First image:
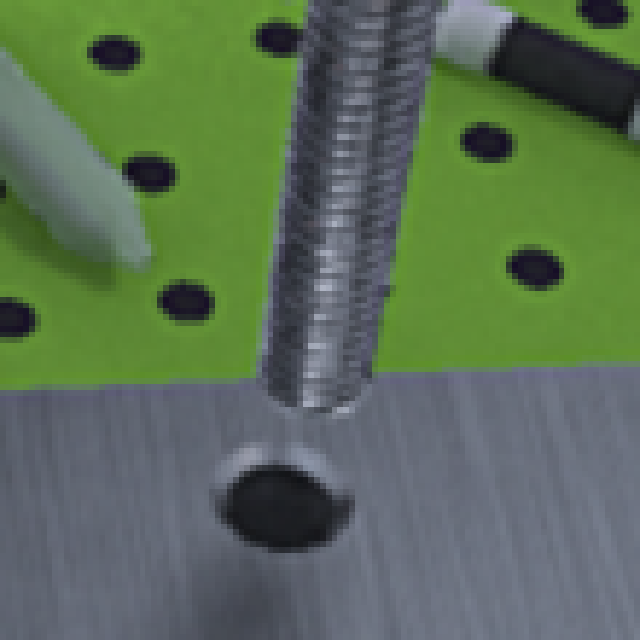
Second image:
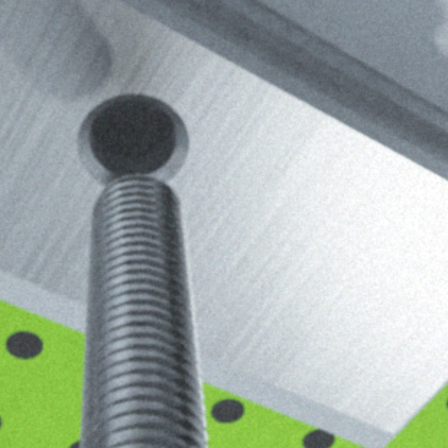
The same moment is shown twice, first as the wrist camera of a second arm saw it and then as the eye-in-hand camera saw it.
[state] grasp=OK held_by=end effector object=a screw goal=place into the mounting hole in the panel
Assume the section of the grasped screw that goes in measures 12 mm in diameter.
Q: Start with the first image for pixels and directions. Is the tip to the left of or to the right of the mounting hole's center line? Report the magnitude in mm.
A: 0.0 mm
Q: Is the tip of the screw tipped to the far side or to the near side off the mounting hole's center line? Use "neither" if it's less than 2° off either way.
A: neither
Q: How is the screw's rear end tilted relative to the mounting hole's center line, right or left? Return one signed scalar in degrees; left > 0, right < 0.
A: 4
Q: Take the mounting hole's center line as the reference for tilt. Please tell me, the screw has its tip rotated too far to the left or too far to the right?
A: Too far to the right.
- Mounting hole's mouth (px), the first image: (282, 497)
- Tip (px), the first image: (312, 381)
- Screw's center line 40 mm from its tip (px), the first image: (367, 47)
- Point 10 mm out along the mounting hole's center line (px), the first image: (298, 433)
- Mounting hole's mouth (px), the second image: (133, 145)
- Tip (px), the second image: (138, 214)
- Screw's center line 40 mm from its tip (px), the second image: (143, 421)
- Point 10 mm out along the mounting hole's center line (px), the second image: (135, 182)
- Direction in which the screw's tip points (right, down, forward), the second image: [-0.06, -0.59, 0.81]
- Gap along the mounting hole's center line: 17.7 mm
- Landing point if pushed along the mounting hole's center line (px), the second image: (134, 144)
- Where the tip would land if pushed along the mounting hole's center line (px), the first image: (282, 496)
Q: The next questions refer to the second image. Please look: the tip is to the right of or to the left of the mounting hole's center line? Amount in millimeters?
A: Right, 0.1 mm
